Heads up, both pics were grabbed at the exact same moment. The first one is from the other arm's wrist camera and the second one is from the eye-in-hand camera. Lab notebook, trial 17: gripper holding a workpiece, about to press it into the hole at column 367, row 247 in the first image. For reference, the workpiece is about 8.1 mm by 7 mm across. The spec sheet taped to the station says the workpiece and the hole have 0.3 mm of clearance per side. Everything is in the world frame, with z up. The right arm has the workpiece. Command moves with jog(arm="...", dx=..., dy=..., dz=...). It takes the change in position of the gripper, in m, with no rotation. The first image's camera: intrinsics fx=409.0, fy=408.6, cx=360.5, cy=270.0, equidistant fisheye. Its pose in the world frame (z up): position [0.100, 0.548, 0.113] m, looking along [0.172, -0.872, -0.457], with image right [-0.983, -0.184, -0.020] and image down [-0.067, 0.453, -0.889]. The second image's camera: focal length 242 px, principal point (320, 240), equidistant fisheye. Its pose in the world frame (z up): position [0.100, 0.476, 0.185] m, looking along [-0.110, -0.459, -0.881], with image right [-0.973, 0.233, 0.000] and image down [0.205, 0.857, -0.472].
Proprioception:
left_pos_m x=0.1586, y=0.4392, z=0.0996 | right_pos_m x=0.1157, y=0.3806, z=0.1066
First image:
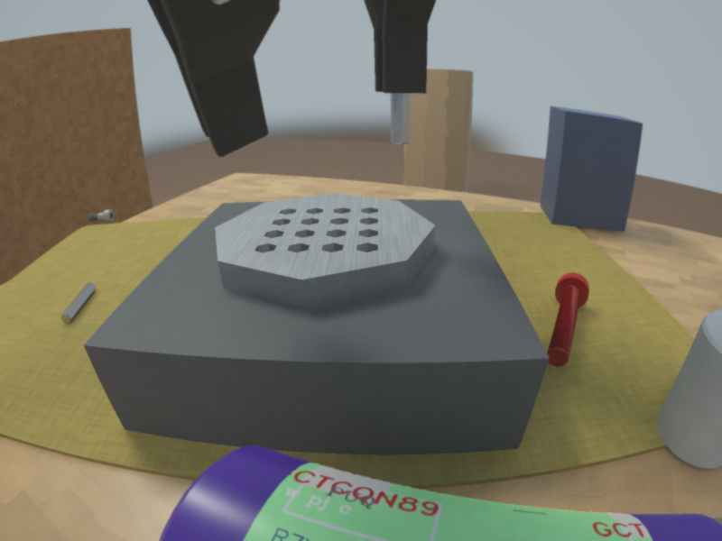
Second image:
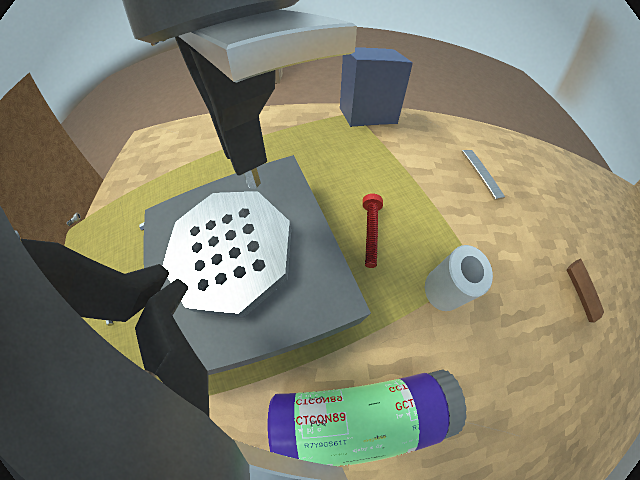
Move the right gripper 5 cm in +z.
jog(arm="right", dx=0.0000, dy=0.0000, dz=0.0500)

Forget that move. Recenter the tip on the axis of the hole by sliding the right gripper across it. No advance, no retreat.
jog(arm="right", dx=0.0081, dy=0.0347, dz=0.0000)
